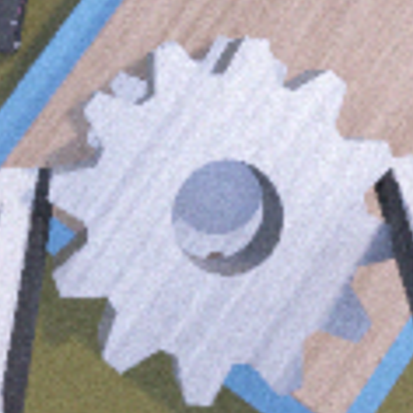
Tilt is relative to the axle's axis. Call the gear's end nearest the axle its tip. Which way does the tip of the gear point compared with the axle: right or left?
Left
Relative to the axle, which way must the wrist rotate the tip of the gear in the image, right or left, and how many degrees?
Right, 6 degrees
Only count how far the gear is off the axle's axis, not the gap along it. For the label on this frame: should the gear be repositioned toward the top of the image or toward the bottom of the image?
Top
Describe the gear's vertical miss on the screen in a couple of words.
Too far down
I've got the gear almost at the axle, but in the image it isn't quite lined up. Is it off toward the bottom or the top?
bottom
